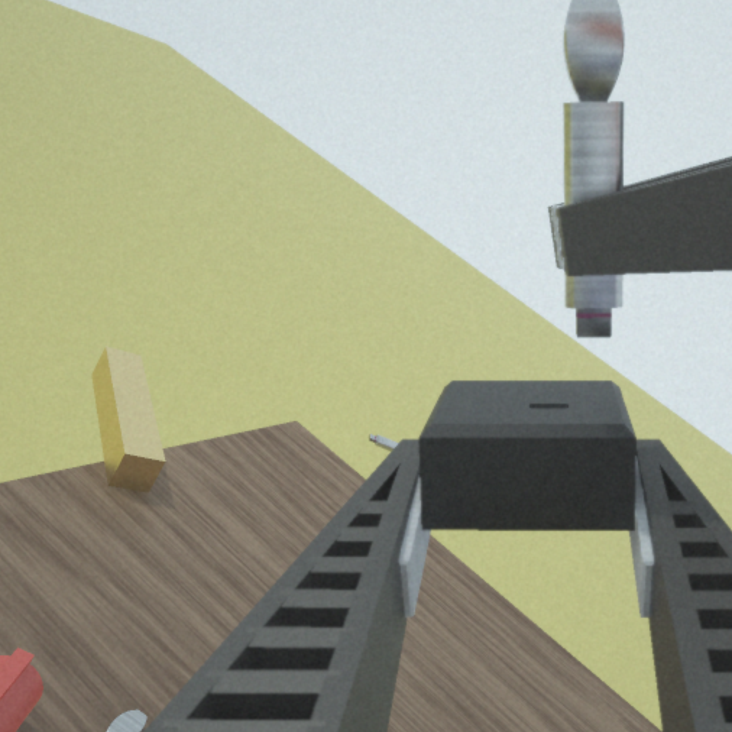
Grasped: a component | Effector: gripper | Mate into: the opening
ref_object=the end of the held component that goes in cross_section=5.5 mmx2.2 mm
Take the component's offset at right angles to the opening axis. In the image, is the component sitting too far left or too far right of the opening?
Right
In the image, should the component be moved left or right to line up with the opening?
Left
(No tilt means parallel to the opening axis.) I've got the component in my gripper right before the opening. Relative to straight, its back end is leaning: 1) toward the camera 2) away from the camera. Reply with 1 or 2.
1
